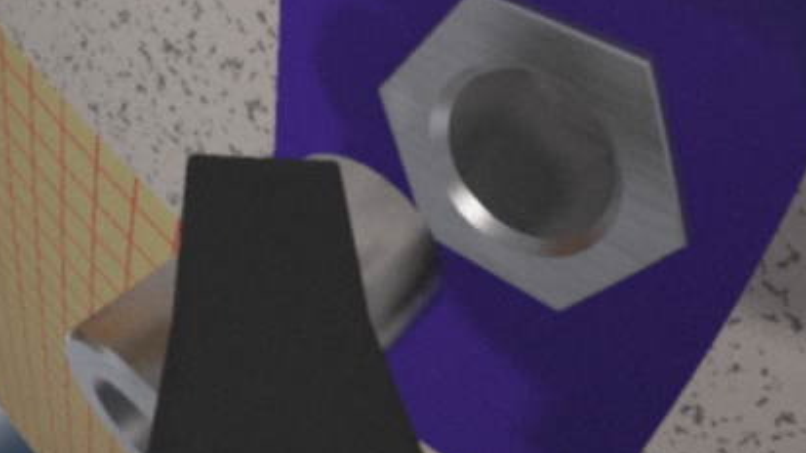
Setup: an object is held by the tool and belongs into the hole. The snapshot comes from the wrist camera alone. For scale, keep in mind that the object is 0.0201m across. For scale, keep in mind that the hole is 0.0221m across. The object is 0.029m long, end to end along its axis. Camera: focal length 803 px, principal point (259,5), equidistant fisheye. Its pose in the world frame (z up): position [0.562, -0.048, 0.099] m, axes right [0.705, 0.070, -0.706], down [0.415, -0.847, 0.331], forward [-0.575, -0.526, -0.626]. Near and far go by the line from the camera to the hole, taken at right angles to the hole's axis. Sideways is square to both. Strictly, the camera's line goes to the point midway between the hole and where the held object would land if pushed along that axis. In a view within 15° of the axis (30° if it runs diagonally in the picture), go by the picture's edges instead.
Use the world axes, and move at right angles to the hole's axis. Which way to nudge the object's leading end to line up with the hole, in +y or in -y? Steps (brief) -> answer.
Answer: Move down in the image ≈ 5.2 mm, along [0.92, -0.38, 0.00]
Move away from the camera ≈ -3.5 mm, along [-0.38, -0.92, 0.00]
y: 5.2 × -0.38 + -3.5 × -0.92 = 1.2 mm
So: +y
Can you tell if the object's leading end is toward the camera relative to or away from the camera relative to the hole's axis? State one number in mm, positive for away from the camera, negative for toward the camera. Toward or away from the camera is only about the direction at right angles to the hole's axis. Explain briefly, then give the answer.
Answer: Leading end at (360,240), hole at (520,164)
Gap along the axis ≈ 20.9 mm
Pushed straight in, it lands at (474,146)
Its miss has a component of 22.7 px away from the camera
Scale that way ≈ 6.45 px/mm
Offset = 22.7 / 6.45 = 3.5 mm
So: 3.5
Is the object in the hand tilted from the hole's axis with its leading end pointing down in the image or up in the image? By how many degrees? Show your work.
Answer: Leading end at (360,240)
20 mm back along its center line: (215,366)
If it were straight, that would be at (210,355)
The difference has a component of 12.0 px down in the image
At about 11.5 px/mm, that's 12.0 / 11.5 = 1.0 mm
Its rear end leans asin(1.0 / 20) = 3° that way, so its leading end points up in the image
So: 3° up
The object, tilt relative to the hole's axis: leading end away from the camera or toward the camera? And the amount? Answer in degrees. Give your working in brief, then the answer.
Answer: Leading end at (360,240)
20 mm back along its center line: (215,366)
If it were straight, that would be at (210,355)
The difference has a component of 4.3 px away from the camera
At about 4.42 px/mm, that's 4.3 / 4.42 = 1.0 mm
Its rear end leans asin(1.0 / 20) = 3° that way, so its leading end points toward the camera
So: 3° toward
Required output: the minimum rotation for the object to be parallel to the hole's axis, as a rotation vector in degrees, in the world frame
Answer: [-4, -2, 0]
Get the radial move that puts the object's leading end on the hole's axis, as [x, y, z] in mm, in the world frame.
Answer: [6.2, 1.3, 0.0]
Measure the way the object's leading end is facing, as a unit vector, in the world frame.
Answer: [-0.03, 0.07, -1.00]
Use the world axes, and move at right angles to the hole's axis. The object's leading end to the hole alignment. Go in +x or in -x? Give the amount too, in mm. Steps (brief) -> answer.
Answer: Move down in the image ≈ 5.2 mm, along [0.92, -0.38, 0.00]
Move away from the camera ≈ -3.5 mm, along [-0.38, -0.92, 0.00]
x: 5.2 × 0.92 + -3.5 × -0.38 = 6.1 mm
So: 6.1 mm +x
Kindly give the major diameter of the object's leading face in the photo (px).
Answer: 200
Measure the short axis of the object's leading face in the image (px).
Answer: 112
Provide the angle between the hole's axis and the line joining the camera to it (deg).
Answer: 42
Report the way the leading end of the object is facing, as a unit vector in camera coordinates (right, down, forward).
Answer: [0.69, -0.40, 0.61]
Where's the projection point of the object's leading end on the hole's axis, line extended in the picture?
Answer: (412,266)
